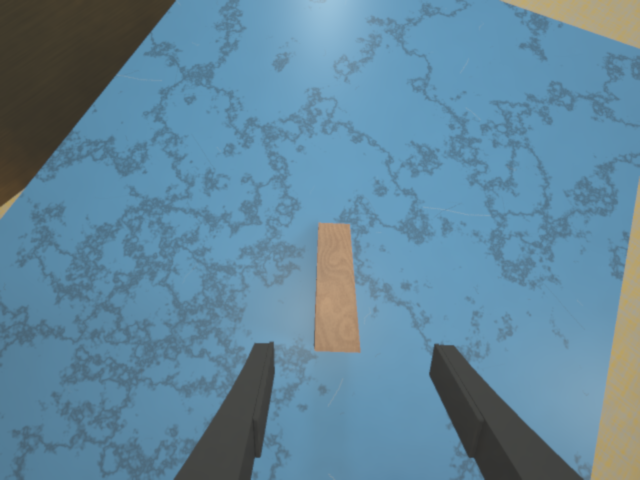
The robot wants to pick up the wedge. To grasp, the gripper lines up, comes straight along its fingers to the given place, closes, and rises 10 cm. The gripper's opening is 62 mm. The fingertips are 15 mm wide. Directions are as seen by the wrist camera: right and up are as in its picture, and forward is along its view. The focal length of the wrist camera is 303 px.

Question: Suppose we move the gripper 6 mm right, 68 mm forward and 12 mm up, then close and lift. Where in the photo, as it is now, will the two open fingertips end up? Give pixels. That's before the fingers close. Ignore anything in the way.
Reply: (300, 294) and (400, 296)

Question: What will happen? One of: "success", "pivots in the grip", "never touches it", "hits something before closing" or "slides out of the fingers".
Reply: success
